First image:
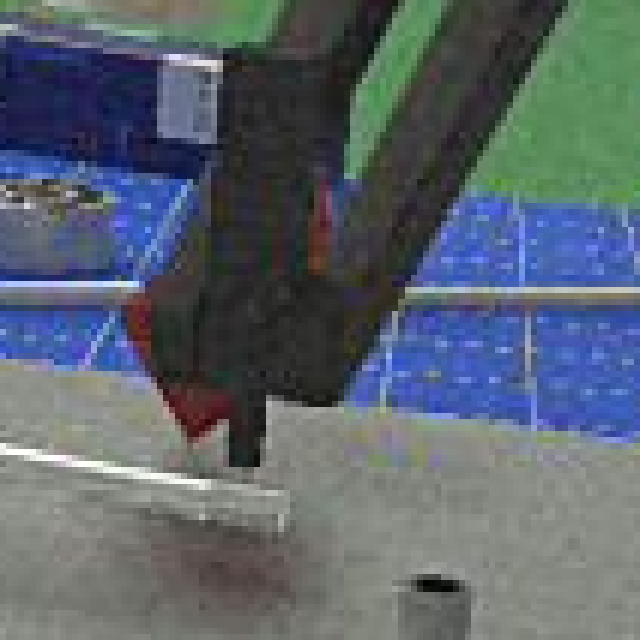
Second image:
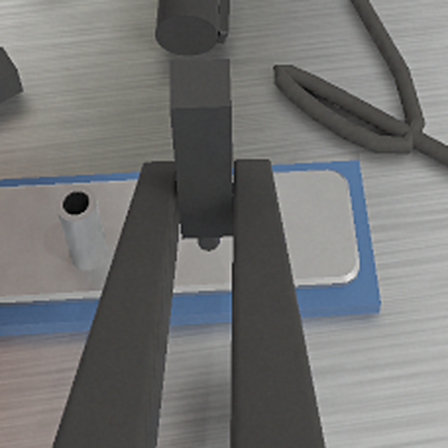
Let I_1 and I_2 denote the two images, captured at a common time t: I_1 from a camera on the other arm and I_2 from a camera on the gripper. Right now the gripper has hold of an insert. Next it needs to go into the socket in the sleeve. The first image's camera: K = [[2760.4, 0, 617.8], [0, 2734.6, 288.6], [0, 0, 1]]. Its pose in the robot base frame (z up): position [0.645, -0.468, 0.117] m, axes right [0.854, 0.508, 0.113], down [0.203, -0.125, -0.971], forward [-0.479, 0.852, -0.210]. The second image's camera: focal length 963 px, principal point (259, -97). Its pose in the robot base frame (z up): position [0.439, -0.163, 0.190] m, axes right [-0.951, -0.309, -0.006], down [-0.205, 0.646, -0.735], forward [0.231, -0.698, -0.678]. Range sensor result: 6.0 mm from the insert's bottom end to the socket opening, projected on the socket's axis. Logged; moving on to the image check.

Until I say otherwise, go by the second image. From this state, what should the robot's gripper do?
Shift the insert 22.1 mm left and 16.8 mm away from the camera. Then guide it straight in.
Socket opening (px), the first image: (437, 586)
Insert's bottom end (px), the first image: (243, 463)
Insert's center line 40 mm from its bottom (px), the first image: (270, 97)
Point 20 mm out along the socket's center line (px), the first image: (457, 398)
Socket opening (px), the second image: (76, 203)
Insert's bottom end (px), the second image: (208, 241)
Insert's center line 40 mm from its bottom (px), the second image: (201, 103)
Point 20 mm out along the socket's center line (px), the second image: (60, 142)
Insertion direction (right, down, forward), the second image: [0.01, 0.73, 0.68]
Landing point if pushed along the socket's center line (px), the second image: (210, 257)
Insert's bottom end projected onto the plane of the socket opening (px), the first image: (238, 516)
